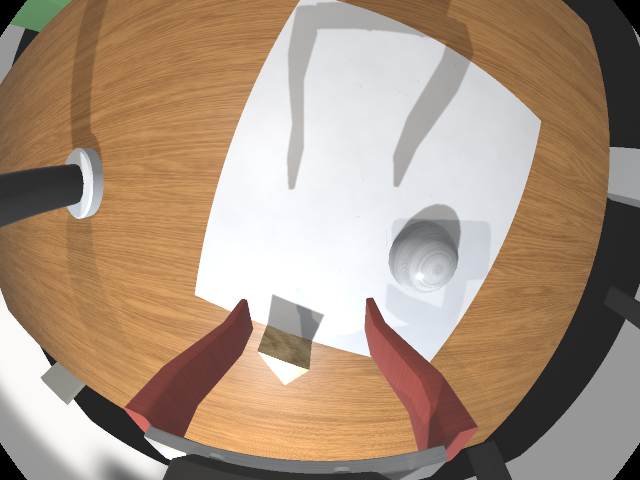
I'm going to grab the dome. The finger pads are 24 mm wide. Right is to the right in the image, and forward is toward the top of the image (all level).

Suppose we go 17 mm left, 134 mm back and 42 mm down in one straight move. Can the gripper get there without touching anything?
Yes.
